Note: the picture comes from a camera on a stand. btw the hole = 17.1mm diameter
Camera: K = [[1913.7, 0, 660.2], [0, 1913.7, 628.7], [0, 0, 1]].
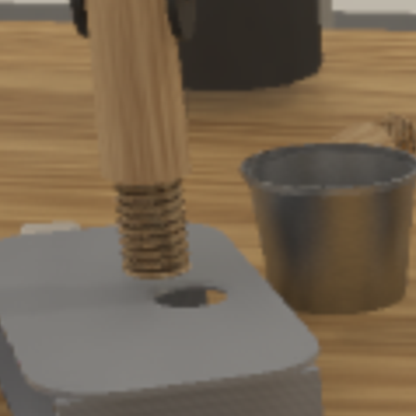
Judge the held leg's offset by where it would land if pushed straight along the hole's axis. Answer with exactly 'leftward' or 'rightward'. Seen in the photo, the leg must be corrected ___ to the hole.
rightward

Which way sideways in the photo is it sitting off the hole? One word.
left

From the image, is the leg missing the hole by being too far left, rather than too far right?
Yes
